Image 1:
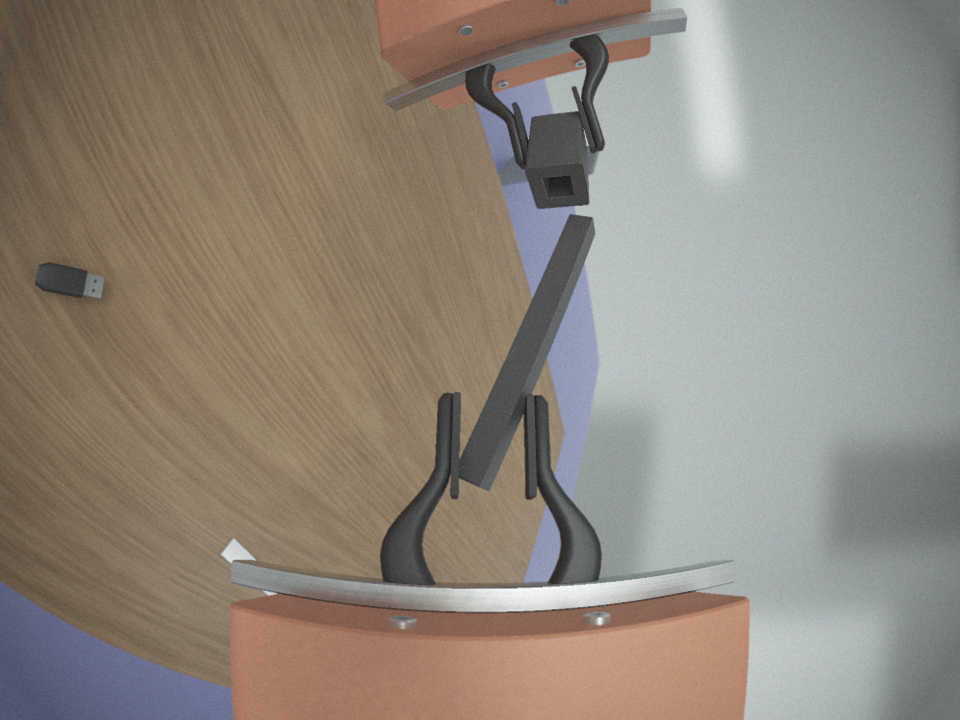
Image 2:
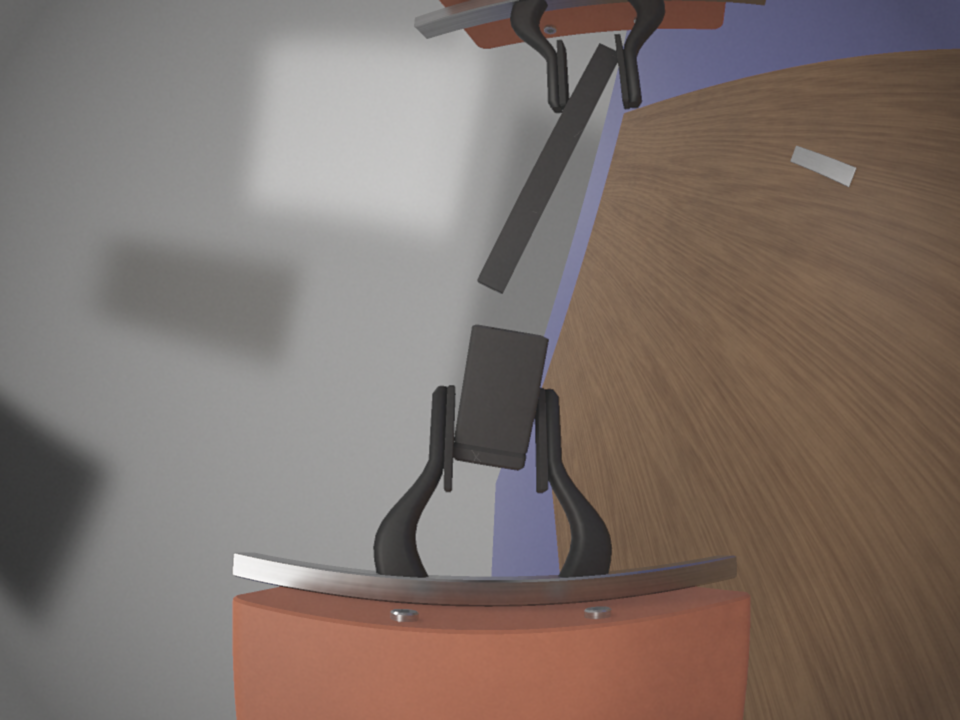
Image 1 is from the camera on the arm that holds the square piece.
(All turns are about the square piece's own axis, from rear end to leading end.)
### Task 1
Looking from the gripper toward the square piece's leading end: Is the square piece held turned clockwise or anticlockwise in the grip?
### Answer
Anticlockwise

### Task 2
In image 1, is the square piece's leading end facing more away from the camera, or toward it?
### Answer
Away

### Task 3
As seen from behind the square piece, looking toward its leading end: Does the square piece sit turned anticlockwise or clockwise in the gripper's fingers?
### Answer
Anticlockwise

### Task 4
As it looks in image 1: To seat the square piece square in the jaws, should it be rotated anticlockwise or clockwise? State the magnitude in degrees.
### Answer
24 degrees clockwise
